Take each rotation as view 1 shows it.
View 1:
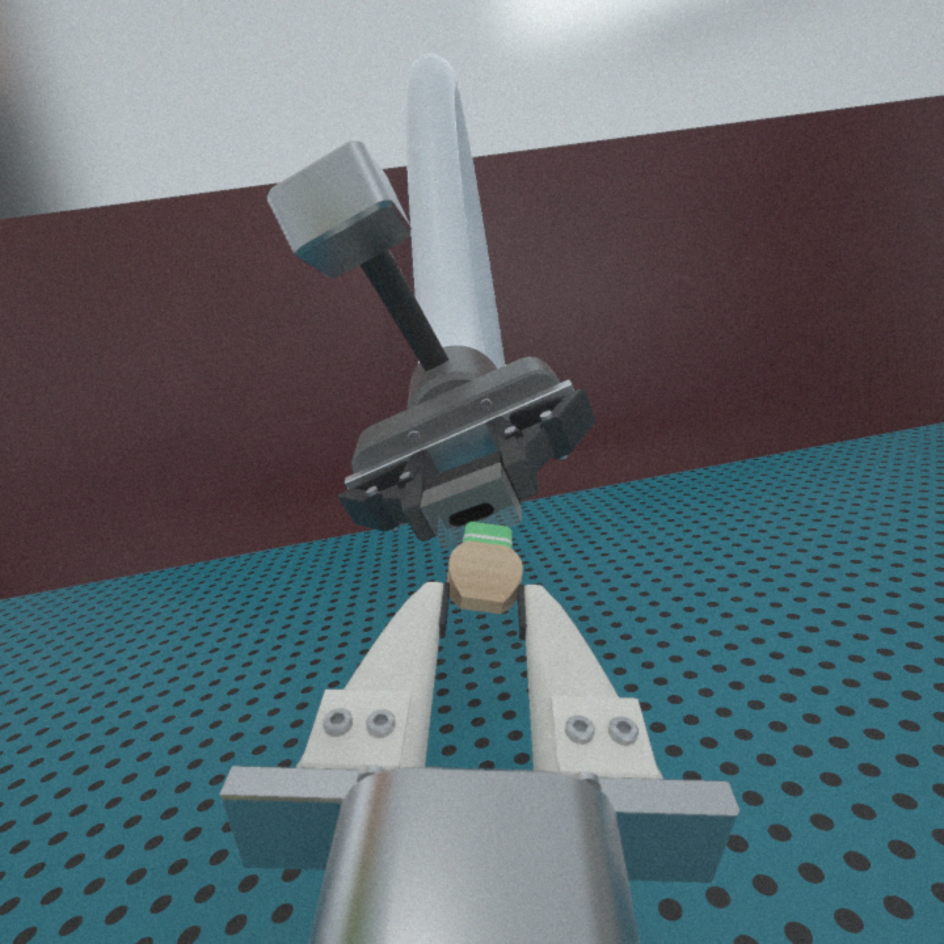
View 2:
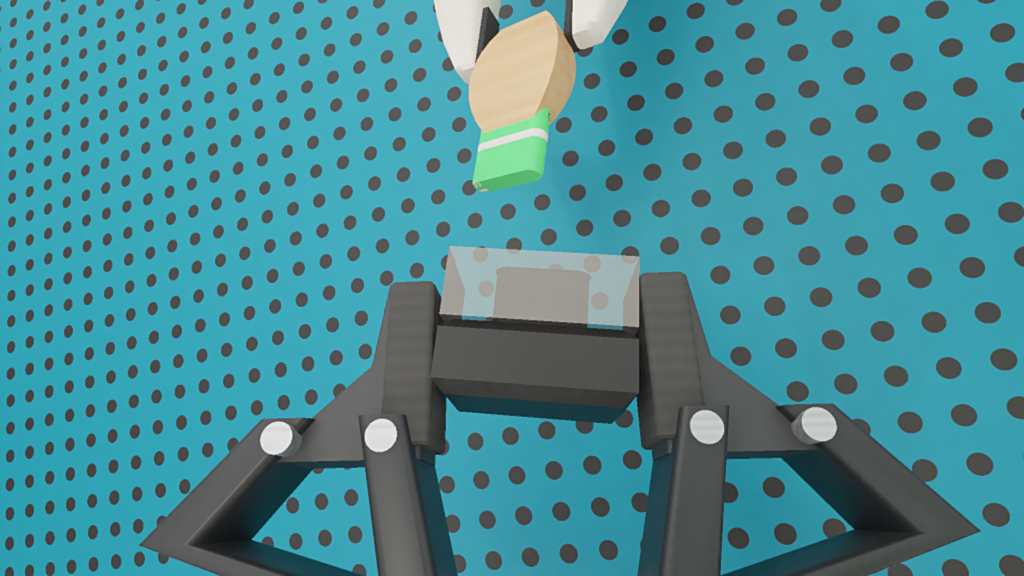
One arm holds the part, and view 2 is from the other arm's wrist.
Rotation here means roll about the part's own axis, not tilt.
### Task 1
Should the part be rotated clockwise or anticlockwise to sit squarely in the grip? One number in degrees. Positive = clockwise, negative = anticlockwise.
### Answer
-5.7
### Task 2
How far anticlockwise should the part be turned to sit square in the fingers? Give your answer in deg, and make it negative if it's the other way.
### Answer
5.7
